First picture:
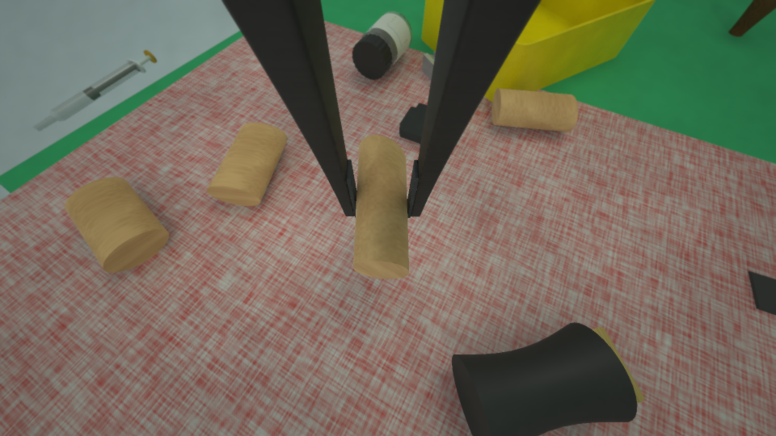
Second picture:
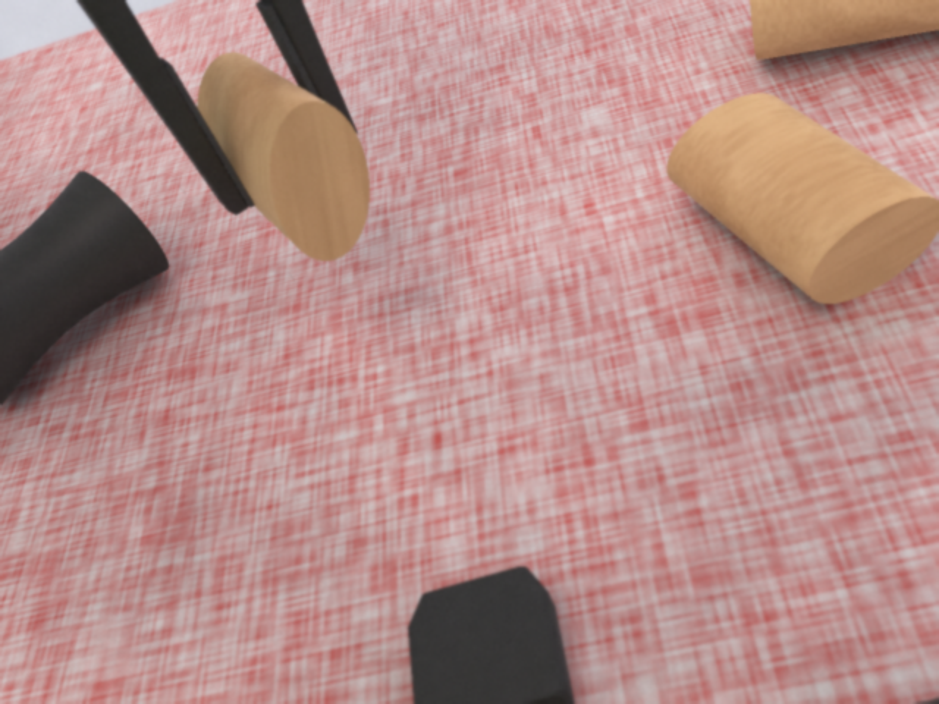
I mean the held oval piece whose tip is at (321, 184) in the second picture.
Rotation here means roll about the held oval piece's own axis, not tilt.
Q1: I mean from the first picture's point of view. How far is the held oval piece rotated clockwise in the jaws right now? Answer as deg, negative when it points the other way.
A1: -18

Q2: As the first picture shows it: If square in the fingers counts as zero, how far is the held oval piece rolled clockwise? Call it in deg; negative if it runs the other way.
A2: -18

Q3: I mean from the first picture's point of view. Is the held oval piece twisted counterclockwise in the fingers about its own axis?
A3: yes

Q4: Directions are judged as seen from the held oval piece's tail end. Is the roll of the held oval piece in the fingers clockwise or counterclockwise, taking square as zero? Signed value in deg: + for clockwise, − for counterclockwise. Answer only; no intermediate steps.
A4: -18
